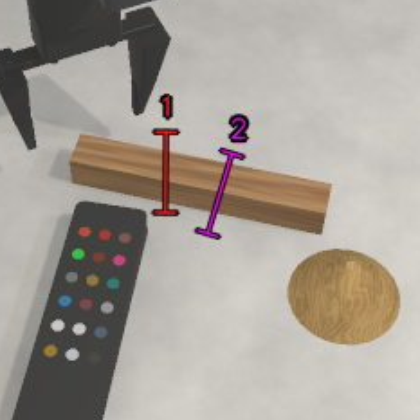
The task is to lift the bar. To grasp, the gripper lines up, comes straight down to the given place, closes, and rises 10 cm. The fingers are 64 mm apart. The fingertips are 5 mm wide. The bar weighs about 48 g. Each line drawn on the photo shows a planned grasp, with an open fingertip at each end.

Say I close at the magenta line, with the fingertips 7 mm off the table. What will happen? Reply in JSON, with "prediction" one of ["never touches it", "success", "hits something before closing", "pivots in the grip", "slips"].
{"prediction": "success"}
